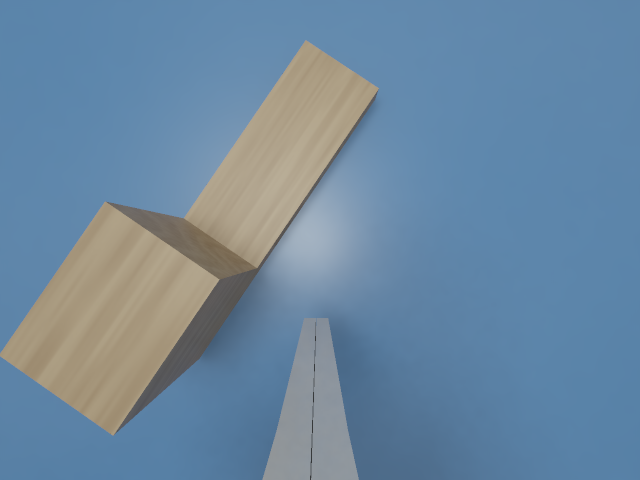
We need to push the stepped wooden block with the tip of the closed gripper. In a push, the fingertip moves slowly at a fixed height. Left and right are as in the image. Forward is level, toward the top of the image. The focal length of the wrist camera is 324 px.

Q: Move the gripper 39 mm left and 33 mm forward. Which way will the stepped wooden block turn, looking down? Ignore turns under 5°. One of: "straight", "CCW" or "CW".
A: CCW

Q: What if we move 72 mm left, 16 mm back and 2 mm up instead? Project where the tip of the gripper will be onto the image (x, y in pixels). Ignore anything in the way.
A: [102, 386]

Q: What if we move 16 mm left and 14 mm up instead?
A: [260, 349]

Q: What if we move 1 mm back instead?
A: [316, 339]
